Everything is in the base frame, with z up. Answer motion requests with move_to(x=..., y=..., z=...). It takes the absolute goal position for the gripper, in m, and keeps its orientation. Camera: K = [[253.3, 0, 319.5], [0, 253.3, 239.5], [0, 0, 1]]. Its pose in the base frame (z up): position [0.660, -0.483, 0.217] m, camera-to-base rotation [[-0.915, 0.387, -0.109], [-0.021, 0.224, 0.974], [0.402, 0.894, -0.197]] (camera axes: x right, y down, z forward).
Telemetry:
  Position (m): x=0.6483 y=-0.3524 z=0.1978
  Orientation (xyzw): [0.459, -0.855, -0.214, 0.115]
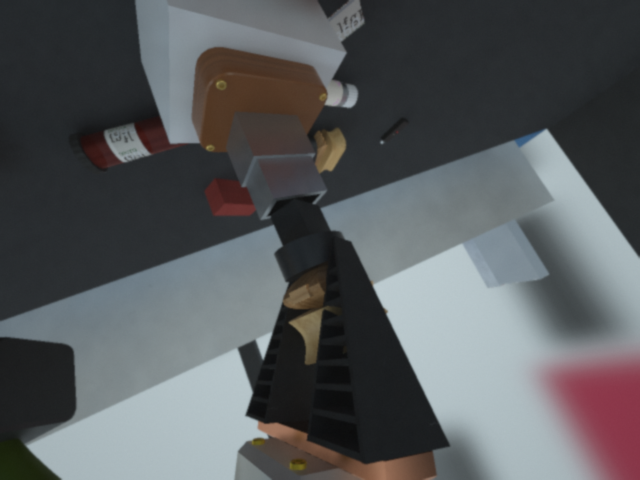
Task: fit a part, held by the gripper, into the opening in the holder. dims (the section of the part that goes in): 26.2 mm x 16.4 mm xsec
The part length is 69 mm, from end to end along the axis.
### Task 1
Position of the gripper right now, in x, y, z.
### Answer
x=0.6483 y=-0.3524 z=0.1978
